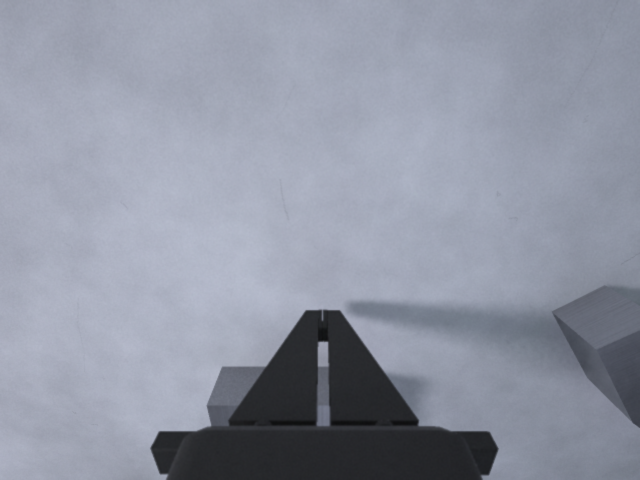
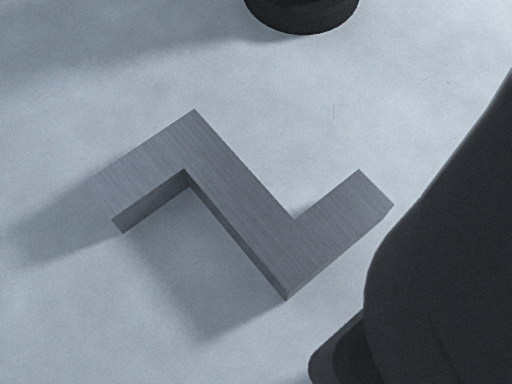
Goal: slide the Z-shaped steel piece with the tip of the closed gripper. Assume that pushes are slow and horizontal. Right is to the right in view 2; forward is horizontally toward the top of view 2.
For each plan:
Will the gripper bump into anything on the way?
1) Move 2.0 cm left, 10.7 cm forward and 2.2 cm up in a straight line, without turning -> Yes.
